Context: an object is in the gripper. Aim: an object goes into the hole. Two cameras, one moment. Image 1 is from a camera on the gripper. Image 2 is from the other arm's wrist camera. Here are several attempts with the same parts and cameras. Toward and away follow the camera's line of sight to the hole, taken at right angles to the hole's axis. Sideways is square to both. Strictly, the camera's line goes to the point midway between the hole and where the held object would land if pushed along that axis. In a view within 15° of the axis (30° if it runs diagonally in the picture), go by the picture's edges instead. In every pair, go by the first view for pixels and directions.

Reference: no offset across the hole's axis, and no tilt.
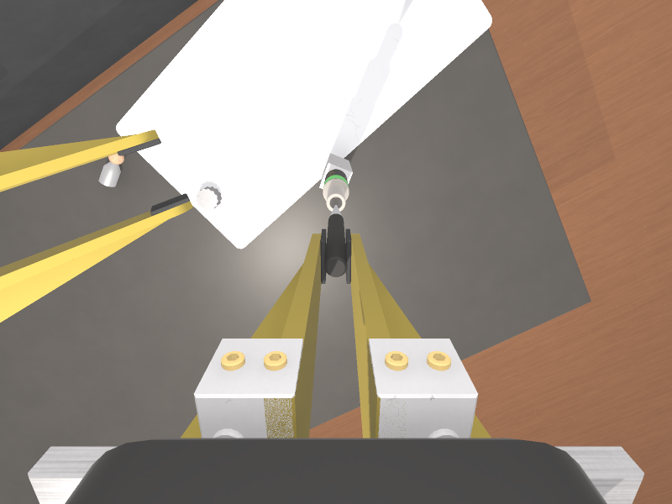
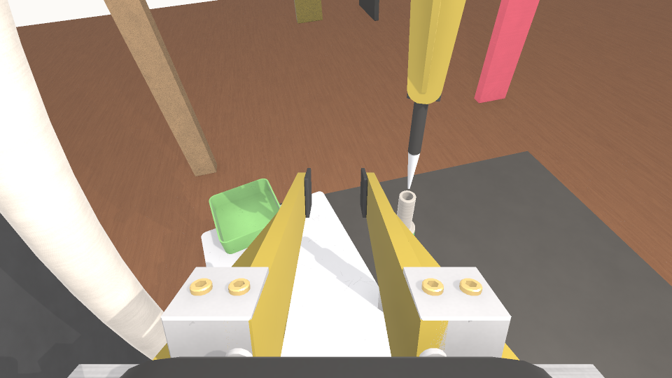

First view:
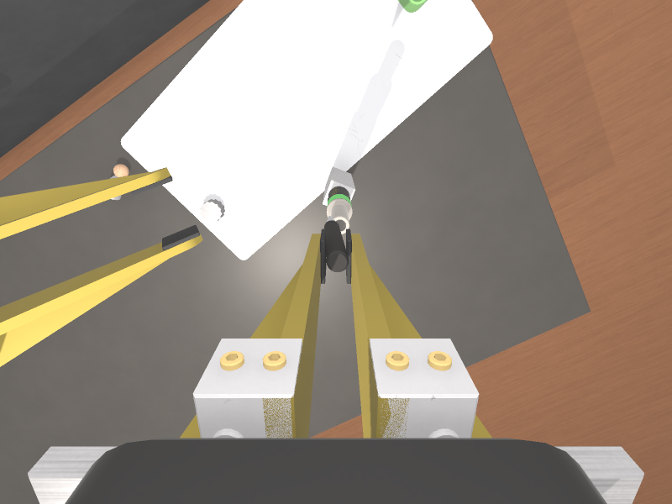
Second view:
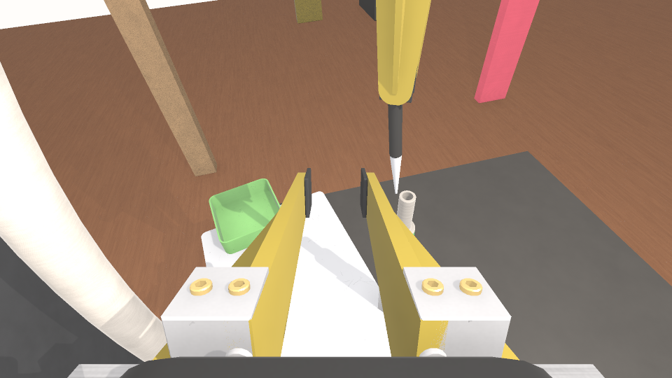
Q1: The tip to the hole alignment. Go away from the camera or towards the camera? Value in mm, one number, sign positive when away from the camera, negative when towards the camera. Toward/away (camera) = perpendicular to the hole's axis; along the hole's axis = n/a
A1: 9.4
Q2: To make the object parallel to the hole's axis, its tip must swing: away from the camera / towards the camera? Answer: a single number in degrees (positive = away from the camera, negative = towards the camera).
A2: -5
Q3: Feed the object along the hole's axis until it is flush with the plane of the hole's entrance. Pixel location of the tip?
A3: (329, 213)

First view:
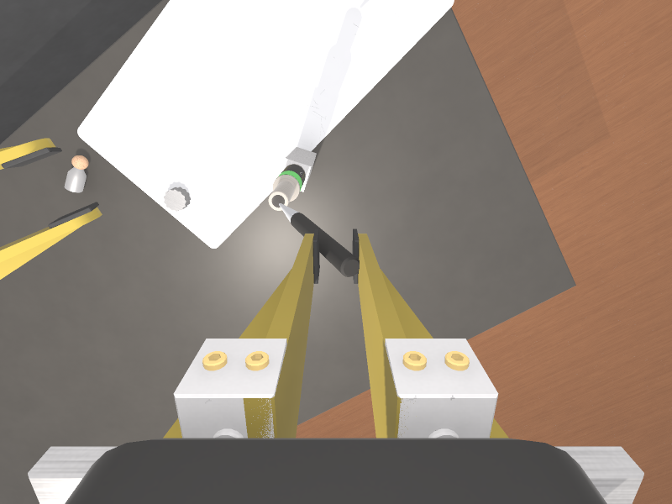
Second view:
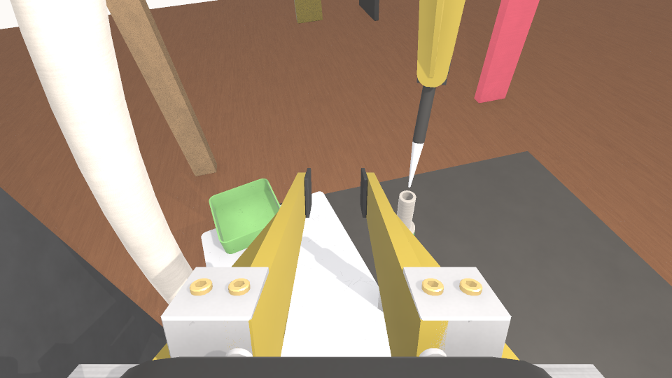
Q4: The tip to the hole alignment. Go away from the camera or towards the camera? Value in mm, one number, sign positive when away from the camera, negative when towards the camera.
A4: 1.5
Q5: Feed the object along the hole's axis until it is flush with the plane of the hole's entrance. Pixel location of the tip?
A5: (281, 201)

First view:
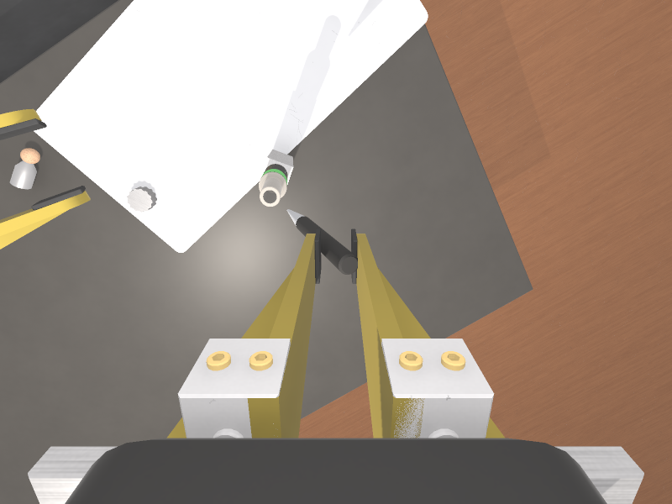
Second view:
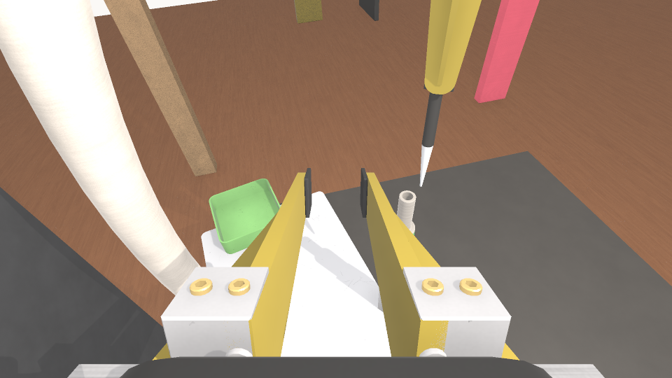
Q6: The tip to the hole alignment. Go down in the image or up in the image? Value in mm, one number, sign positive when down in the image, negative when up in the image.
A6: -9.6
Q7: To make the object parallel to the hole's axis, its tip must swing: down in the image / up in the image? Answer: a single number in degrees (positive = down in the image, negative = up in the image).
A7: -1
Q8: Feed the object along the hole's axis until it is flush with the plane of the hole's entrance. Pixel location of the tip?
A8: (288, 209)

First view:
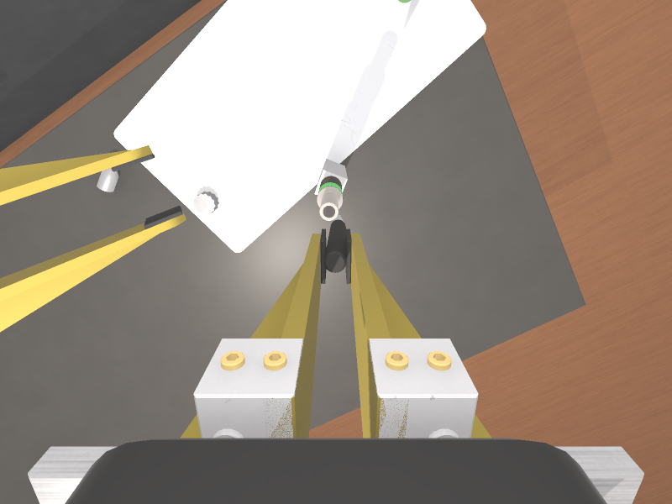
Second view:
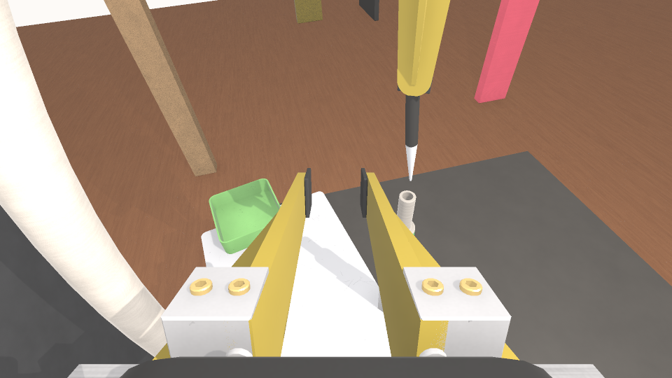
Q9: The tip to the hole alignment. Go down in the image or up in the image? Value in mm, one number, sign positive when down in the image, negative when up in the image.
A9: -0.1
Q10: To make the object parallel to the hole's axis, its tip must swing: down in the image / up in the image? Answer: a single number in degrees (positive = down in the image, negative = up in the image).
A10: -5
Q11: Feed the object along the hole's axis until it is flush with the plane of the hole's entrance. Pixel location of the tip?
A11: (339, 211)

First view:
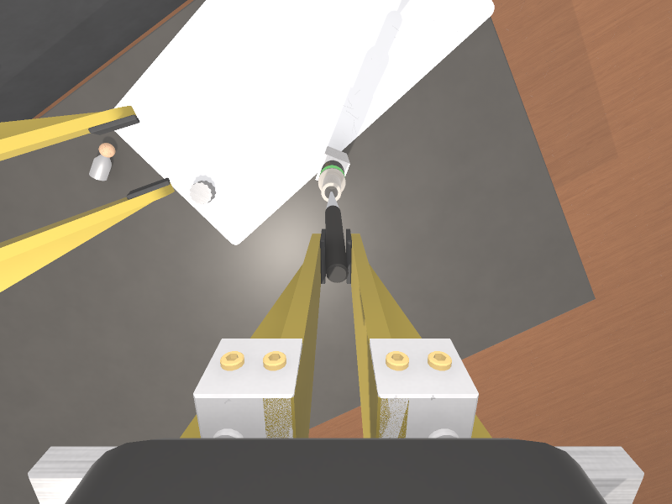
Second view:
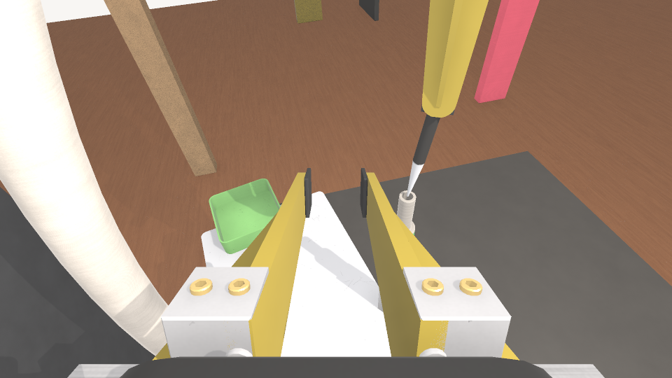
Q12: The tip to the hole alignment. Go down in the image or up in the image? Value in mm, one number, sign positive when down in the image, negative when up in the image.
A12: 0.1
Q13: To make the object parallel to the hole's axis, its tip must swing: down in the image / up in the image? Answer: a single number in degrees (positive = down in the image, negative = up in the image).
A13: 7
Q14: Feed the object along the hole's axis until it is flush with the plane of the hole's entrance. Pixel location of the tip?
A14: (331, 192)
